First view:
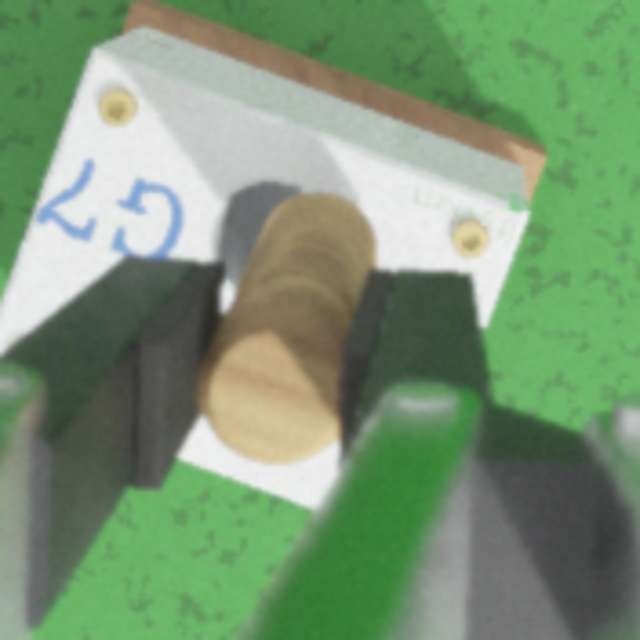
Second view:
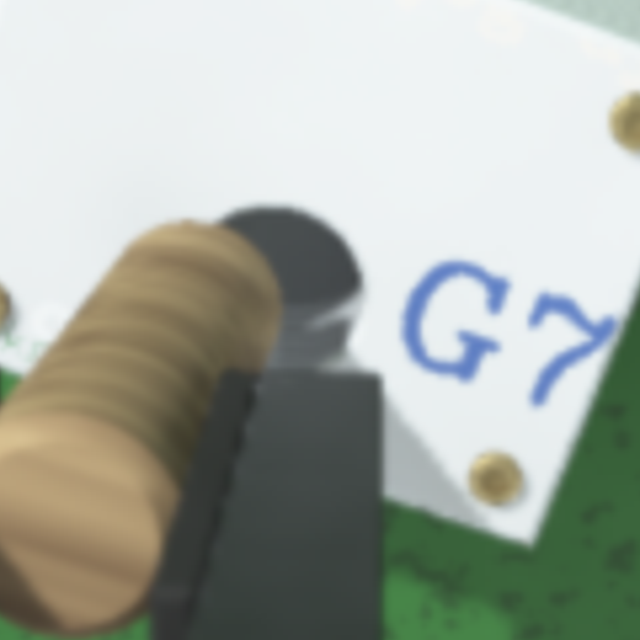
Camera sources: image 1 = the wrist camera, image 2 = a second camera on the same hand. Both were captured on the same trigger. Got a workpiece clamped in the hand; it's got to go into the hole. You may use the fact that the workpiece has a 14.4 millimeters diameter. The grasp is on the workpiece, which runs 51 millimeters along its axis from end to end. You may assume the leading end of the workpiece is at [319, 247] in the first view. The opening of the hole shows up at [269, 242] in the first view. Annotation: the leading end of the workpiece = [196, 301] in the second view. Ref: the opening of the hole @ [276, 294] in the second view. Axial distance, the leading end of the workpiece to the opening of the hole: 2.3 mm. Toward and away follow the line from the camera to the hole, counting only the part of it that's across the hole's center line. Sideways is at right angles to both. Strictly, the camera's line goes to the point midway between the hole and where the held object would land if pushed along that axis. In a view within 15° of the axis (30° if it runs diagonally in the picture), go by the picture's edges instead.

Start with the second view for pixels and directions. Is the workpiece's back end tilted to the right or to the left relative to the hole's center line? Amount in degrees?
Left, 2 degrees

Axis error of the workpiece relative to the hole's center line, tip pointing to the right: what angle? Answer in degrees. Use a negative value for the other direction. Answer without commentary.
2

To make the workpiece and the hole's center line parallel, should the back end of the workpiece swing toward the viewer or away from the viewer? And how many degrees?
Away, 2 degrees

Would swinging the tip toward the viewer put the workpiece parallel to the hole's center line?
Yes
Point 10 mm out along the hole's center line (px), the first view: [258, 260]
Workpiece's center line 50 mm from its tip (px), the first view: [276, 391]
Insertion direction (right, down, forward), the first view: [0.01, -0.06, 1.00]
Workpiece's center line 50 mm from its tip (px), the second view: [62, 531]
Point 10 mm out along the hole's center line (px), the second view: [263, 333]
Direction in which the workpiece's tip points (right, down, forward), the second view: [0.02, -0.35, 0.94]
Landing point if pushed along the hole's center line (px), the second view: [200, 292]
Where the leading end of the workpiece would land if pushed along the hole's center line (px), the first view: [321, 243]

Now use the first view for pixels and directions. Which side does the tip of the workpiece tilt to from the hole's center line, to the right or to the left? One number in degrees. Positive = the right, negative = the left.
-1

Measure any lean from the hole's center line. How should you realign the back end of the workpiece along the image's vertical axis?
Tilt it up

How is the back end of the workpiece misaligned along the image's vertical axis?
Tilted down
